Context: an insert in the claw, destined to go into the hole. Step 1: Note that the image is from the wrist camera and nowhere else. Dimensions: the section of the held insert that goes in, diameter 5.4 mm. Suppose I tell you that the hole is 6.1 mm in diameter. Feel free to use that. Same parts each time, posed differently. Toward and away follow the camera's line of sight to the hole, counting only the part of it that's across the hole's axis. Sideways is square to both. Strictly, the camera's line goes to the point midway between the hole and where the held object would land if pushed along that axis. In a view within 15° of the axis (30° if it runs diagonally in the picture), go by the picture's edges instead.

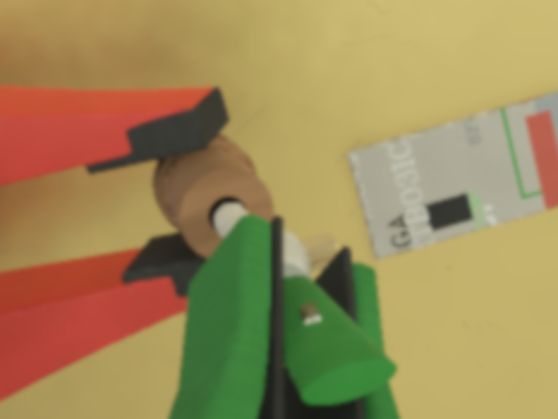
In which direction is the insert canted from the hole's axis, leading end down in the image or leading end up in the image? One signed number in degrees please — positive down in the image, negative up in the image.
0.0
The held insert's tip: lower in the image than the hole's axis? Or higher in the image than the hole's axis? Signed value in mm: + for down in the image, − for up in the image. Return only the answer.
0.0
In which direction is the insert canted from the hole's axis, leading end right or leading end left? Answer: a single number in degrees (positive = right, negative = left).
0.0
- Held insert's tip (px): (230, 219)
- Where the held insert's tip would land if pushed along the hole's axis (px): (227, 215)
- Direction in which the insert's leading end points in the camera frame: [-0.25, -0.16, 0.96]

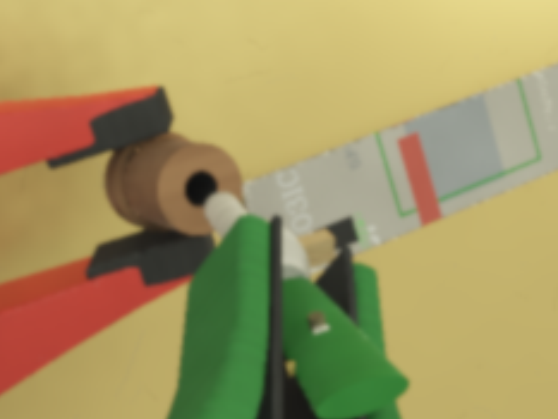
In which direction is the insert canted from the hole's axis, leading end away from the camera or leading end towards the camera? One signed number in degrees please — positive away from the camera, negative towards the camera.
7.2
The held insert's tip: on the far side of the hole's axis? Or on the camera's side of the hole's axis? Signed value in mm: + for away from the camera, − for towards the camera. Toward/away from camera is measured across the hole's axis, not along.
-0.4
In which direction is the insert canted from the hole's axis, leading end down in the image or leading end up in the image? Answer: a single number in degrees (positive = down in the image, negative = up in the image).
-14.5
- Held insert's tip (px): (221, 208)
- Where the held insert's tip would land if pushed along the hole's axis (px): (195, 202)
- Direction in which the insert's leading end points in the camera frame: [-0.30, -0.22, 0.93]

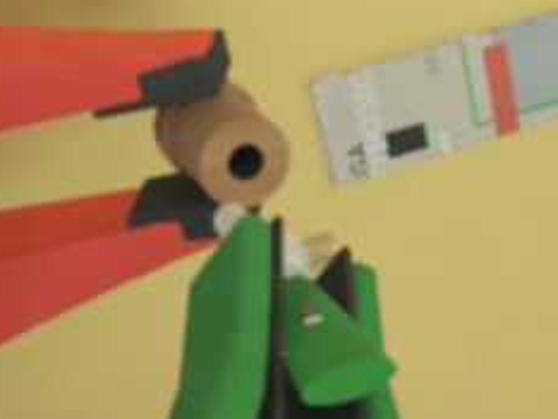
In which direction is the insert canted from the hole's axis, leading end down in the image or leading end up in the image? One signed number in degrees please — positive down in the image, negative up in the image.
6.0
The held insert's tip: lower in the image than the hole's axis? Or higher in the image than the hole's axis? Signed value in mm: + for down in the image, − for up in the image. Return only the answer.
7.9
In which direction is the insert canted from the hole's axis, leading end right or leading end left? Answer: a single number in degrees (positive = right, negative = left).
6.9
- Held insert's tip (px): (230, 219)
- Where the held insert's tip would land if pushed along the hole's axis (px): (224, 212)
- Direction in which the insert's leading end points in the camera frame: [-0.25, -0.16, 0.96]

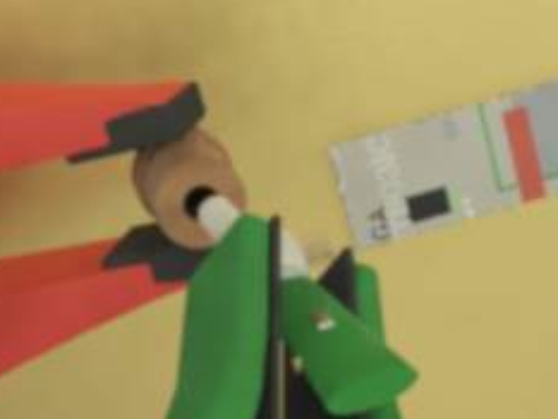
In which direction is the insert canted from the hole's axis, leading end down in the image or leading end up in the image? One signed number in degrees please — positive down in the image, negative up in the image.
-2.4
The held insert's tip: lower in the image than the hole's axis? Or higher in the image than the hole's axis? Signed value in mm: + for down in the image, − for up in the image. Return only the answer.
-1.0
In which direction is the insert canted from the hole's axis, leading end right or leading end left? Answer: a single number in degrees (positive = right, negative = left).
-4.9
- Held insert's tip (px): (215, 212)
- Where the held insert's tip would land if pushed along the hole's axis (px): (204, 197)
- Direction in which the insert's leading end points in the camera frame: [-0.33, -0.20, 0.92]

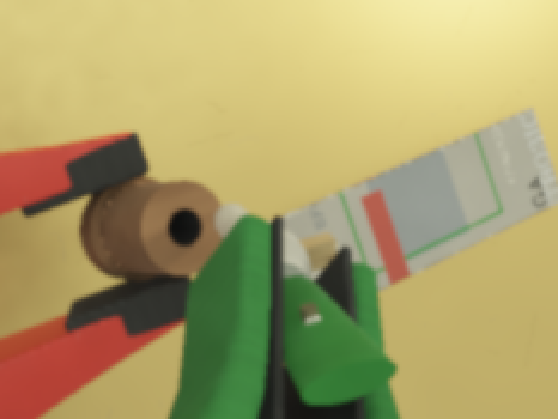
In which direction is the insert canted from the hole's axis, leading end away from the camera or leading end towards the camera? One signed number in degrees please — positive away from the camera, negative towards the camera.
17.4
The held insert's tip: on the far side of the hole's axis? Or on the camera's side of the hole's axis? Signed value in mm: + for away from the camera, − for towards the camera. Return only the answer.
4.1
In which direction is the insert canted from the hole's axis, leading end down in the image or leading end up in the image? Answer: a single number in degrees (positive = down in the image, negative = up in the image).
-16.1
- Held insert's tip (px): (230, 219)
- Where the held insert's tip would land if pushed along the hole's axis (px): (207, 219)
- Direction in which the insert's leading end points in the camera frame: [-0.25, -0.16, 0.96]

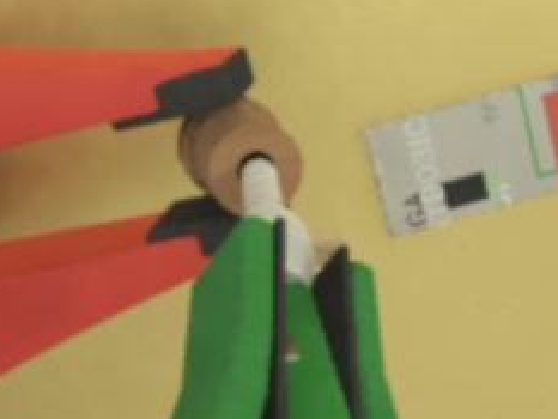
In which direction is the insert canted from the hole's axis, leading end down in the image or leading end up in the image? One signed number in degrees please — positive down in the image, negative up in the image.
-14.7
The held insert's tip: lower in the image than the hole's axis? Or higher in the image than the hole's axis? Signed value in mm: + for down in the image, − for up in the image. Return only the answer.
0.3
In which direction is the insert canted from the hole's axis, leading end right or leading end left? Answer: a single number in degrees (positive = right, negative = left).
8.3
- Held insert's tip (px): (258, 174)
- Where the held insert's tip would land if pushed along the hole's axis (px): (255, 172)
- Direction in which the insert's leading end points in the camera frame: [-0.10, -0.40, 0.91]

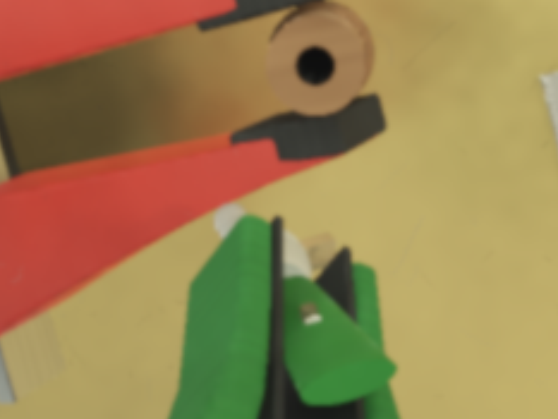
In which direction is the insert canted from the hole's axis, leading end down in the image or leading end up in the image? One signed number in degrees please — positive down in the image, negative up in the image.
-1.3
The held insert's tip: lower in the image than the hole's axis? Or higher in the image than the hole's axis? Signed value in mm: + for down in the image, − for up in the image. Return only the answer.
23.9
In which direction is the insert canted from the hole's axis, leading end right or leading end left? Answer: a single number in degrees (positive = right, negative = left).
-19.4
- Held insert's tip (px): (230, 219)
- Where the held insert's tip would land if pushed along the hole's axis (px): (231, 217)
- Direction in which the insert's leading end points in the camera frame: [-0.25, -0.16, 0.96]

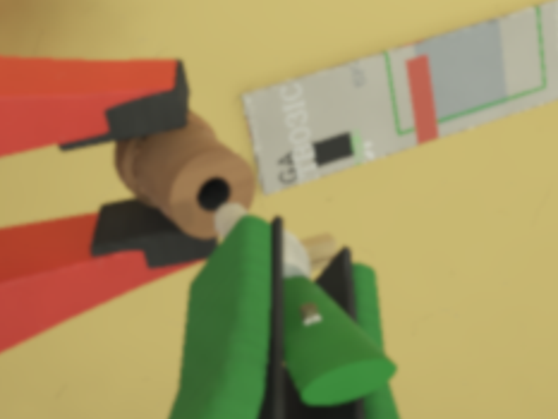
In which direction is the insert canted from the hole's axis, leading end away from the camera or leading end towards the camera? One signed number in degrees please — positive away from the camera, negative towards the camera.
15.4
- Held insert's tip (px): (230, 219)
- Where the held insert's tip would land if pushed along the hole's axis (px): (210, 201)
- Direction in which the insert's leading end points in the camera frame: [-0.25, -0.16, 0.96]
